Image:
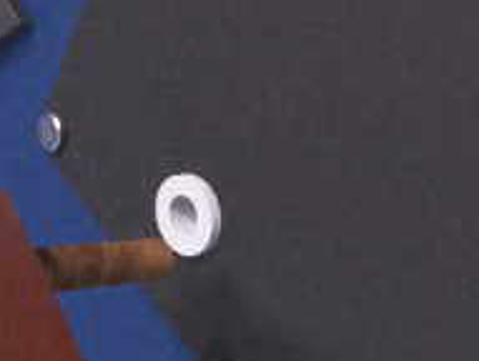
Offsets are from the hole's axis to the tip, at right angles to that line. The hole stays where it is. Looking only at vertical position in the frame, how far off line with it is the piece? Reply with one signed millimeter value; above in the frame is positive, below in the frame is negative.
-4.5 mm
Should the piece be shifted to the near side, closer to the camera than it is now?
No
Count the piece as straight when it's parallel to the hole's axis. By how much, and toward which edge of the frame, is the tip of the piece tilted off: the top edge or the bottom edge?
3° toward the bottom edge
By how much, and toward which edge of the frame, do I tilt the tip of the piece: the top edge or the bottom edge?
3° toward the top edge
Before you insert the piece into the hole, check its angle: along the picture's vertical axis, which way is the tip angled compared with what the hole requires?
Down
